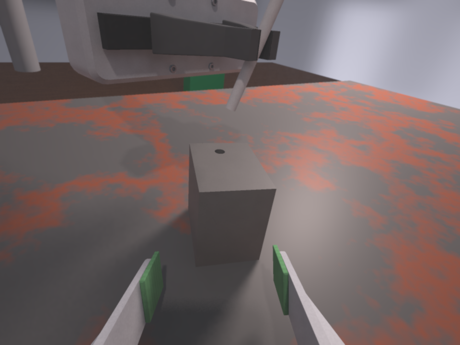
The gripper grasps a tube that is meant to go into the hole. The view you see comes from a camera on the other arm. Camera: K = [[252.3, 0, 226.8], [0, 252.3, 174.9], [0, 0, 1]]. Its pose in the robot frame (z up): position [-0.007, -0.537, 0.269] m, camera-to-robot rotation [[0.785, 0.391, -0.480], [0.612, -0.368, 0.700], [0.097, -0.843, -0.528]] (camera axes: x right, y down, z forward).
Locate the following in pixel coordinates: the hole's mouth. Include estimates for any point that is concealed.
(219, 151)
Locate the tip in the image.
(230, 108)
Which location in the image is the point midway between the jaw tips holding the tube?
(264, 45)
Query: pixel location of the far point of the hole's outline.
(220, 149)
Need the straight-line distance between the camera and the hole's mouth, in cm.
16.2 cm
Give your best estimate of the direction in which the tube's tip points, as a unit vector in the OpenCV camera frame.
[-0.39, 0.82, 0.42]
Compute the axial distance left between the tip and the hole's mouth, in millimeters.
27.5
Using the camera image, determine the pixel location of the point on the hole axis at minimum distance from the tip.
(223, 109)
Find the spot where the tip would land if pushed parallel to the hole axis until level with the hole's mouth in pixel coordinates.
(226, 150)
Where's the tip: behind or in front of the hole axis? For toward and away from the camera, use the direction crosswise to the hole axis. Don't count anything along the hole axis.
Behind
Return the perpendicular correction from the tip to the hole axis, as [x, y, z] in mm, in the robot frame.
[-1.8, -4.2, 0.0]
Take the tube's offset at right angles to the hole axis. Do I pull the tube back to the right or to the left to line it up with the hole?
left
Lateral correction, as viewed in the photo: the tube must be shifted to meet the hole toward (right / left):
Left
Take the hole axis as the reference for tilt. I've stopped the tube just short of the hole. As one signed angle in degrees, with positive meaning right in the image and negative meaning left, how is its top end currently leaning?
17°
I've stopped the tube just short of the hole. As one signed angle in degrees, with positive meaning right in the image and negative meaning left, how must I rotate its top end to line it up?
-17°
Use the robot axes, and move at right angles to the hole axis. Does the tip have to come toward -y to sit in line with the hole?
Yes
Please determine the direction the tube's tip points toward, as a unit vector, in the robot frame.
[-0.19, -0.24, -0.95]
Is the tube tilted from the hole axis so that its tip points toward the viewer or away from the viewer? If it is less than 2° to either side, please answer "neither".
Toward
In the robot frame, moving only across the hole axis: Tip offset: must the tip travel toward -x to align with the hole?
Yes
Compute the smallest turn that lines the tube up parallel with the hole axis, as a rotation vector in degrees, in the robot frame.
[14, -11, 0]
